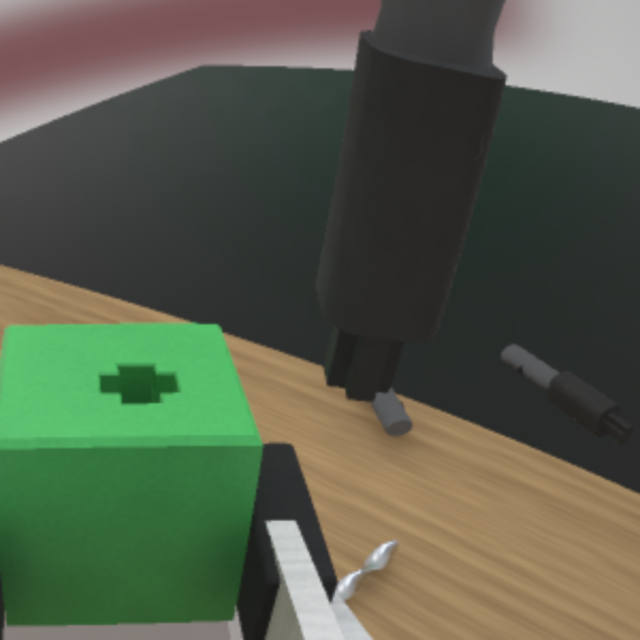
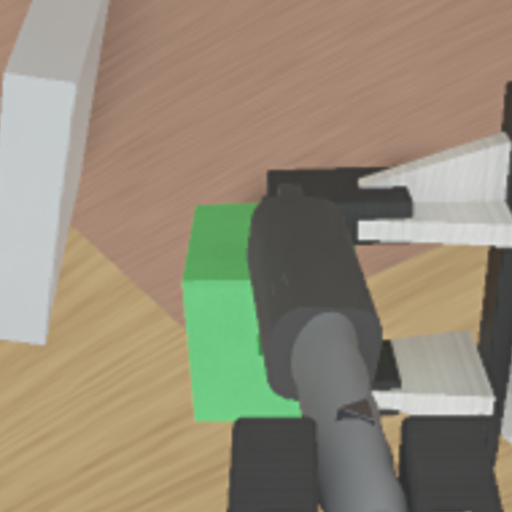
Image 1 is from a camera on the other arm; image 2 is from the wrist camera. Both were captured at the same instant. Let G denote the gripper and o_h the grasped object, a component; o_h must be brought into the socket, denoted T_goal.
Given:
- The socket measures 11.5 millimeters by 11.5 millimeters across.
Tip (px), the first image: (355, 381)
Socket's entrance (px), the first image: (138, 382)
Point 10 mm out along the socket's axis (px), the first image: (141, 322)
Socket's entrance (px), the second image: (285, 345)
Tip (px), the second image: (286, 206)
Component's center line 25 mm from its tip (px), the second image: (302, 268)
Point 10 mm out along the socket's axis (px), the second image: (284, 373)
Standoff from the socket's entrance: 0.8 mm
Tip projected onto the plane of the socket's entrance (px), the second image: (286, 204)
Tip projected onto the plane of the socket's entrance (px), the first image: (354, 386)
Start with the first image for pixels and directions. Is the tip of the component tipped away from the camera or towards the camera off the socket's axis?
Away
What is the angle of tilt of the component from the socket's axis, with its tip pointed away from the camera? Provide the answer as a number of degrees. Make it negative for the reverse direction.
6
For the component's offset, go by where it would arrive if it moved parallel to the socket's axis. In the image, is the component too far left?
No
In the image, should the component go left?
Yes
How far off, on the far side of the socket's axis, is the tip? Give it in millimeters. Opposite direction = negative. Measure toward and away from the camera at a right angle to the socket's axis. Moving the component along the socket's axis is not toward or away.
7.9
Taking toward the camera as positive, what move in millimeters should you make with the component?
7.9 mm
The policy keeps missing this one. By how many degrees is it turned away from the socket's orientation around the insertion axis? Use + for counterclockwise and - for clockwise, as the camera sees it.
-8°
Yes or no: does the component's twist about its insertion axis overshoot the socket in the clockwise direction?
Yes
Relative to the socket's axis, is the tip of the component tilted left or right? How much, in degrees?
2° left
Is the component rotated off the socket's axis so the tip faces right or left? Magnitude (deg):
2° left
